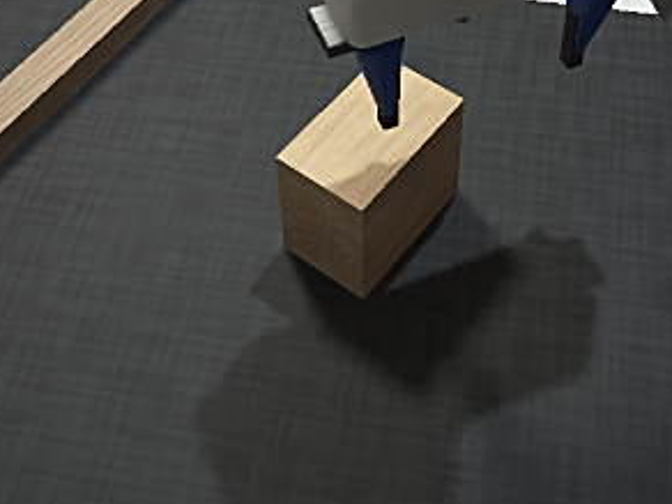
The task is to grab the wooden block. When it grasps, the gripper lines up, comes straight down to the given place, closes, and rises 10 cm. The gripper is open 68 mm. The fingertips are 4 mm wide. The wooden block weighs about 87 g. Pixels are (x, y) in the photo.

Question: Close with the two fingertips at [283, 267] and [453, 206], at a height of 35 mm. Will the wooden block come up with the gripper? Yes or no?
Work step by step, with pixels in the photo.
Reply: Way in: clear.
The fingers overlap it by 22 mm from their tips.
They meet a corner or a slope.
That's too steep for friction to hold.
Answer: No
